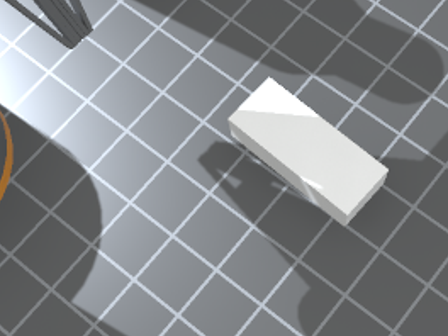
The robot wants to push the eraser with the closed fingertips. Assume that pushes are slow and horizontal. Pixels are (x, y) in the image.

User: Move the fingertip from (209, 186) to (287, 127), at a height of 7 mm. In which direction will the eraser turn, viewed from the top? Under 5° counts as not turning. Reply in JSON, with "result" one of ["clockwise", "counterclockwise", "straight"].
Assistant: {"result": "clockwise"}
